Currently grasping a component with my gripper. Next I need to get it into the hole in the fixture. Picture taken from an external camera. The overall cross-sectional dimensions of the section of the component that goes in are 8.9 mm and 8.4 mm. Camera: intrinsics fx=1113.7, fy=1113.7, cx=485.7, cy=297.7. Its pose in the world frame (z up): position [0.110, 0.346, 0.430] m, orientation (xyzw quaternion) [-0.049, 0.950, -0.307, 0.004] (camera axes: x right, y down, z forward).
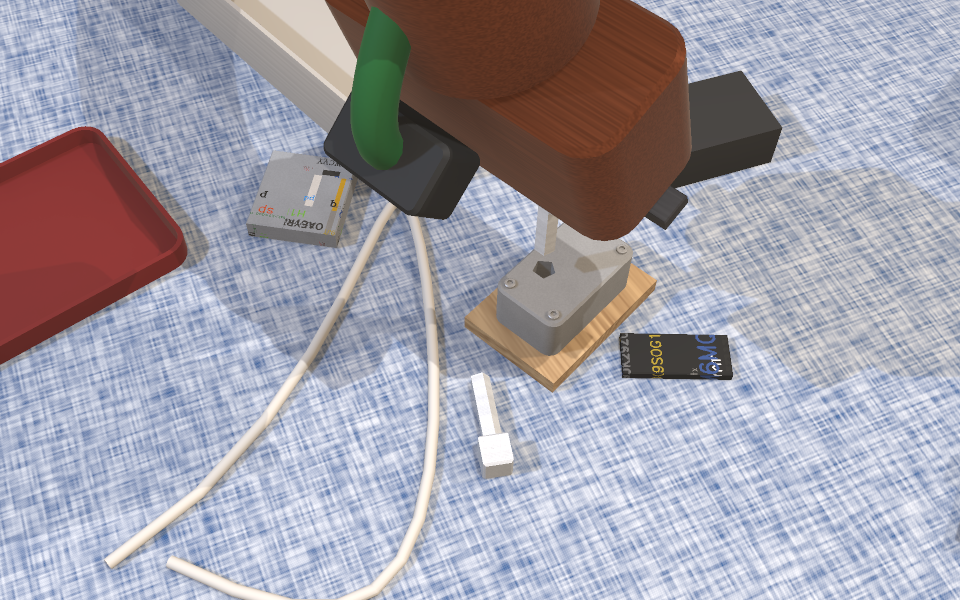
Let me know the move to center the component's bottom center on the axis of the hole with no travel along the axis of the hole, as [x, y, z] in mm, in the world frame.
[-0.9, -3.1, 0.0]

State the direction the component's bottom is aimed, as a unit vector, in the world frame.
[0.00, 0.00, -1.00]

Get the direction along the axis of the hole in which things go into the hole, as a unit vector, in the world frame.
[0.00, 0.00, -1.00]

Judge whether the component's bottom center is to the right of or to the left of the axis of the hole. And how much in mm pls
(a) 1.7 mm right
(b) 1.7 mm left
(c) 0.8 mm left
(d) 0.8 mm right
c

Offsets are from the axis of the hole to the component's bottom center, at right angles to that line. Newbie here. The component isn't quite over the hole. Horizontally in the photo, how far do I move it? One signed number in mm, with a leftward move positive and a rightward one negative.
-0.8 mm

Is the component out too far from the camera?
No

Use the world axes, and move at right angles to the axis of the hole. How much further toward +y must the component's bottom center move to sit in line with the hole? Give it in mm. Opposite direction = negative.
-3.1

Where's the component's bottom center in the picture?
[544, 247]

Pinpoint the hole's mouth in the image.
[544, 269]

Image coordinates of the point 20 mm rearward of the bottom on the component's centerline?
[547, 217]

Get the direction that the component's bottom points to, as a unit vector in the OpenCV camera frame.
[-0.02, 0.58, 0.81]

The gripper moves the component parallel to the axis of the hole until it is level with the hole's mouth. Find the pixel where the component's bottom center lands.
[541, 274]
